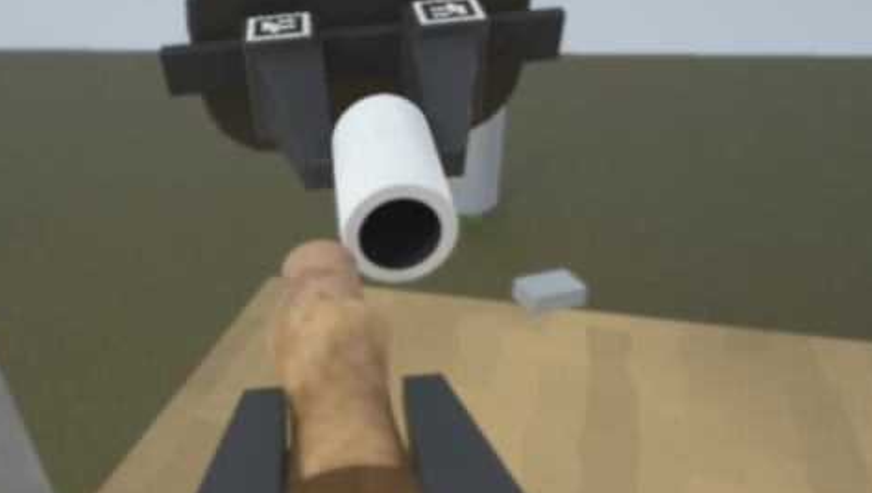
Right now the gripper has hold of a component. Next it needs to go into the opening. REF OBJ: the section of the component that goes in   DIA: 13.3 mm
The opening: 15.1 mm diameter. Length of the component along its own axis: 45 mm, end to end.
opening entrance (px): (399, 235)
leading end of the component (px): (319, 266)
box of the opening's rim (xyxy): [357, 197, 442, 270]
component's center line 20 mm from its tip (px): (332, 357)
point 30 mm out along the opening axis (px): (423, 350)
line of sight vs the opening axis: 34.2°
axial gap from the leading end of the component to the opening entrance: 4 mm
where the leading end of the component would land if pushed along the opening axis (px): (318, 254)
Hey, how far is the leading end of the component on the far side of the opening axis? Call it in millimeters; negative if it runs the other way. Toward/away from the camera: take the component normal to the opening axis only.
+1
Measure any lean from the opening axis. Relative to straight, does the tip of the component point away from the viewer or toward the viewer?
toward
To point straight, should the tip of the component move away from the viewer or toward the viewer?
away
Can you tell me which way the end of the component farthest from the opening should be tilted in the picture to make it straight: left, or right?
Left
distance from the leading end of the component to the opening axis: 15 mm
